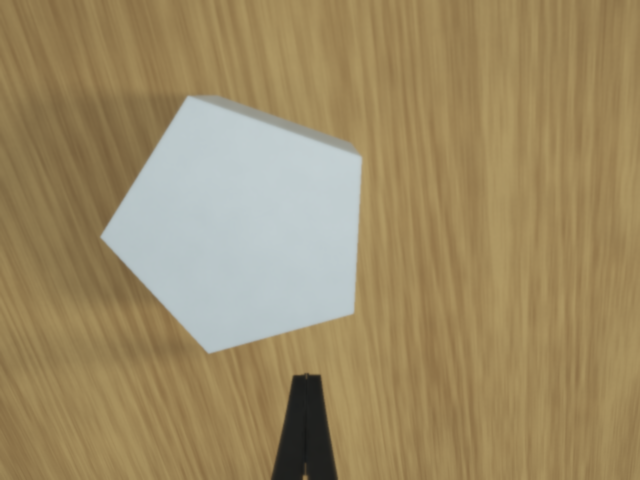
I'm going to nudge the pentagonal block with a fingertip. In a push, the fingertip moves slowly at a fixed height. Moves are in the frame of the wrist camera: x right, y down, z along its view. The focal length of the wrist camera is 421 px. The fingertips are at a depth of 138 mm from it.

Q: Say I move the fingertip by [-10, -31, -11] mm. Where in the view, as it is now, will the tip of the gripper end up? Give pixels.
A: [273, 289]

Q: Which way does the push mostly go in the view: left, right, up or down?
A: up

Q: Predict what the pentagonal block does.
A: It slides along with almost no turn.
